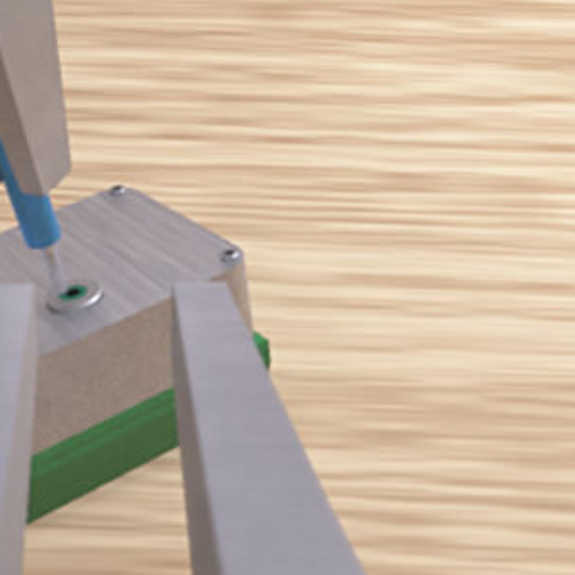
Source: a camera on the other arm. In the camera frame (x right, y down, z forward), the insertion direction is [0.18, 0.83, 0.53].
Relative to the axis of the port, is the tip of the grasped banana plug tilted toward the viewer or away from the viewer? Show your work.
Tip at [61, 291]
30 mm back along its center line: [30, 199]
If it were straight, that would be at [37, 190]
The difference has a component of 6.2 px toward the viewer
At about 1.58 px/mm, that's 6.2 / 1.58 = 3.9 mm
Its back end leans asin(3.9 / 30) = 7° that way, so its tip points away from the viewer
Answer: Away
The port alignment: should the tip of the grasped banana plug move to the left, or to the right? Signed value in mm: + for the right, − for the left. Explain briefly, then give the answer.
Tip at [61, 291], port at [72, 292]
Gap along the axis ≈ 2.3 mm
Pushed straight in, it lands at [63, 298]
Its miss has a component of 10.4 px to the left
Scale that way ≈ 3.68 px/mm
Offset = 10.4 / 3.68 = 2.8 mm
Answer: +2.8
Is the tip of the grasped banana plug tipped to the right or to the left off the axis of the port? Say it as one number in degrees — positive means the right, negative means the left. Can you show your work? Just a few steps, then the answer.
Tip at [61, 291]
30 mm back along its center line: [30, 199]
If it were straight, that would be at [37, 190]
The difference has a component of 8.8 px to the left
At about 3.96 px/mm, that's 8.8 / 3.96 = 2.2 mm
Its back end leans asin(2.2 / 30) = 4° that way, so its tip points to the right
Answer: +4
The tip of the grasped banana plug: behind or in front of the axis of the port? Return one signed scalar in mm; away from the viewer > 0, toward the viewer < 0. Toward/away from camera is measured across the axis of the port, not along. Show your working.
Tip at [61, 291], port at [72, 292]
Gap along the axis ≈ 2.3 mm
Pushed straight in, it lands at [63, 298]
Its miss has a component of 2.9 px toward the viewer
Scale that way ≈ 1.79 px/mm
Offset = 2.9 / 1.79 = 1.6 mm
Answer: -1.6
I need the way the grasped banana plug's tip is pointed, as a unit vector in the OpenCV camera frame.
[0.23, 0.73, 0.64]
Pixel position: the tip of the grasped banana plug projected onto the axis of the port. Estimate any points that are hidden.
[71, 285]
